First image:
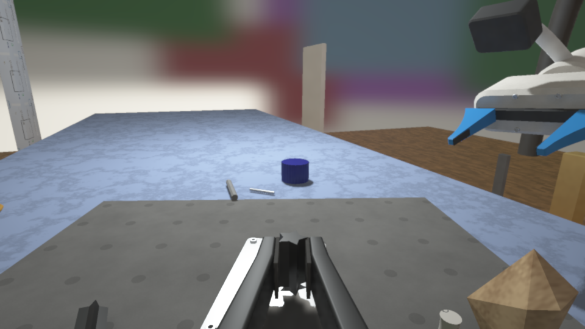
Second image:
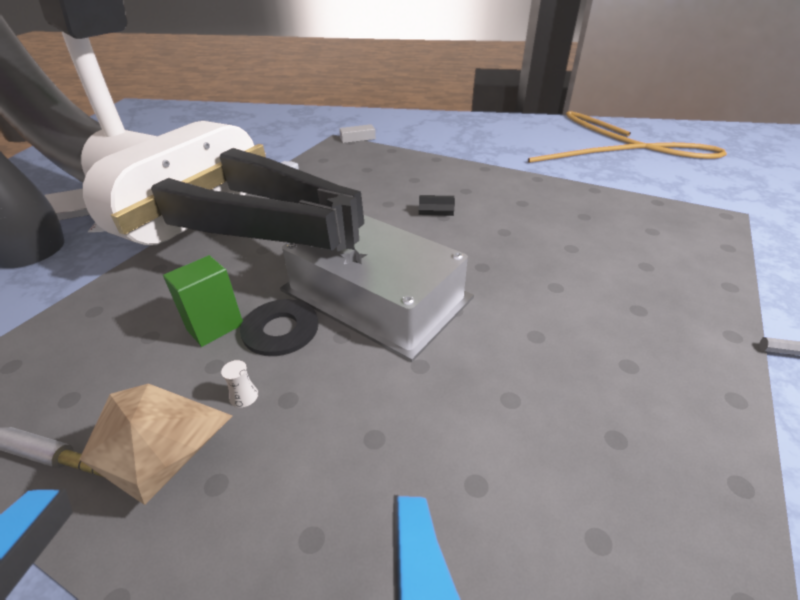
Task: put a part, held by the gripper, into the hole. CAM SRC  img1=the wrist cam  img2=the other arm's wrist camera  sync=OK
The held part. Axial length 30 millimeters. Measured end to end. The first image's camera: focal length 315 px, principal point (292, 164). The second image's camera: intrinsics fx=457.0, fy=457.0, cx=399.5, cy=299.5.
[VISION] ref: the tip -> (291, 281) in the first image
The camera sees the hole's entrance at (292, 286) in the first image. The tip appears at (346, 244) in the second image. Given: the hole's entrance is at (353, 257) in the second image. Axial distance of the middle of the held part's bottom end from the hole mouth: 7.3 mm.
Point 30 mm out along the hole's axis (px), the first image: (293, 243)
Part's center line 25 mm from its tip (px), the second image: (342, 207)
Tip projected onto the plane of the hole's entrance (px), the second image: (347, 254)
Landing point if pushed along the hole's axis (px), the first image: (291, 292)

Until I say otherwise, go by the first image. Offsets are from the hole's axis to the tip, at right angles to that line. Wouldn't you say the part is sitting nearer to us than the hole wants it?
Yes

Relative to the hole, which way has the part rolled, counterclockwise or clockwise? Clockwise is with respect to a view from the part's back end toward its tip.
Counterclockwise
